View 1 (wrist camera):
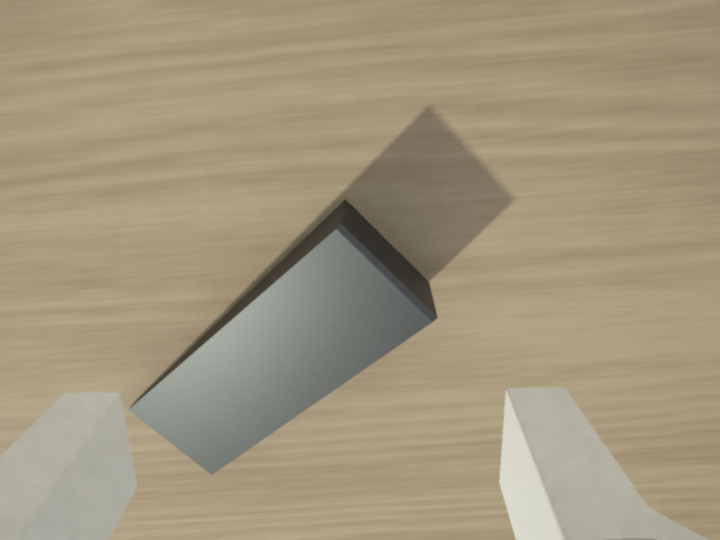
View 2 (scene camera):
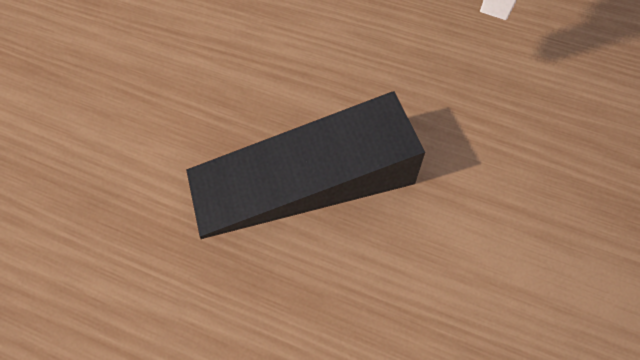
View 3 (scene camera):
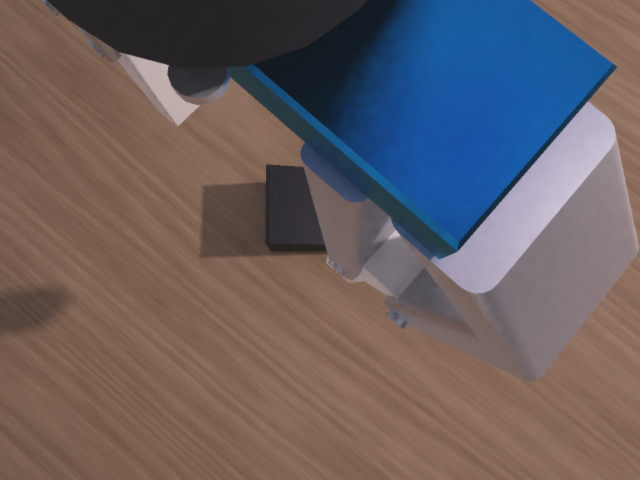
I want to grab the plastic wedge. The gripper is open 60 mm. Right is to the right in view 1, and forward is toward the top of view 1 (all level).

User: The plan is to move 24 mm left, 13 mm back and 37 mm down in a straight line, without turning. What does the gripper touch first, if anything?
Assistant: Nothing
